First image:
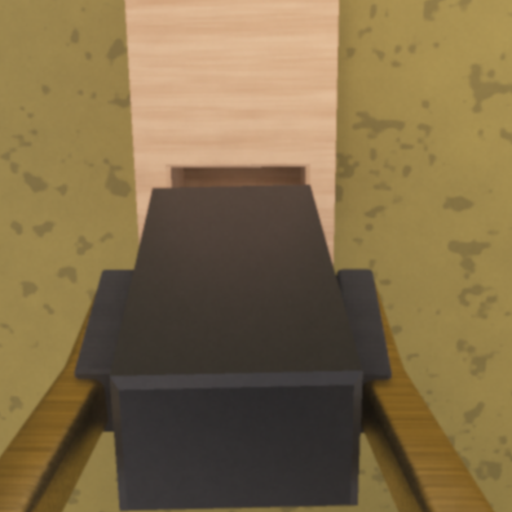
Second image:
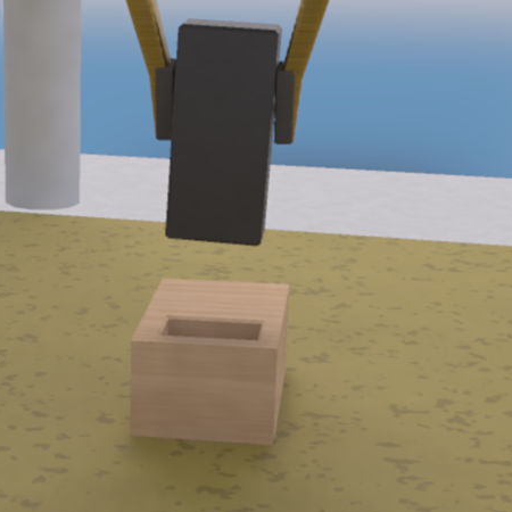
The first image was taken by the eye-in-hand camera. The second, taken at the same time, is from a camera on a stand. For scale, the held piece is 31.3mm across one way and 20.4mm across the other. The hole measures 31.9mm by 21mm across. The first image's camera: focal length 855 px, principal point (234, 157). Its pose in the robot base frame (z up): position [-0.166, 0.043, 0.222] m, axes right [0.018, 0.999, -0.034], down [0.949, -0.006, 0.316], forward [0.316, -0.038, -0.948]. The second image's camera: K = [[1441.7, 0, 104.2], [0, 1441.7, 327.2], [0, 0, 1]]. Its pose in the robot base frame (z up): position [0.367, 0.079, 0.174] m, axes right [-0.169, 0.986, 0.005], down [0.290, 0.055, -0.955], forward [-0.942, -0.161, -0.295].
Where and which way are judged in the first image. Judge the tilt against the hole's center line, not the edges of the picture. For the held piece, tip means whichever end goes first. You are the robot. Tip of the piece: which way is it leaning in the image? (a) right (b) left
b
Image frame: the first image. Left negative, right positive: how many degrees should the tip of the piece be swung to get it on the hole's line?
3°
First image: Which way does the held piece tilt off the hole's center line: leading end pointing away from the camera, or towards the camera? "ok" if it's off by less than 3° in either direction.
ok
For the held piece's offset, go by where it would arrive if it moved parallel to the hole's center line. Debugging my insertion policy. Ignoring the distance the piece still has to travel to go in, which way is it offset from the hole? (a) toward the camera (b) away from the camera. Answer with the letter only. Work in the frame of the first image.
a
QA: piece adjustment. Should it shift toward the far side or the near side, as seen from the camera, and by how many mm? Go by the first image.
Far side, 7.1 mm
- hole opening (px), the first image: (238, 209)
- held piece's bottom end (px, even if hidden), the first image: (232, 231)
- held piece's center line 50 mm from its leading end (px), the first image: (235, 366)
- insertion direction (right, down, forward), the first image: [0.03, -0.32, 0.95]
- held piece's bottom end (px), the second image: (215, 236)
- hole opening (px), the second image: (211, 327)
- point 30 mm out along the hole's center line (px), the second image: (214, 239)
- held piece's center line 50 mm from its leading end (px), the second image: (226, 84)
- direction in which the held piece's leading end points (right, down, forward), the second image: [-0.05, 0.95, 0.30]
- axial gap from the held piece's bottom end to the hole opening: 29.4 mm
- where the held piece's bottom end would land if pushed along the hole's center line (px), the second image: (212, 321)
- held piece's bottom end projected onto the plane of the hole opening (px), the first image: (236, 181)
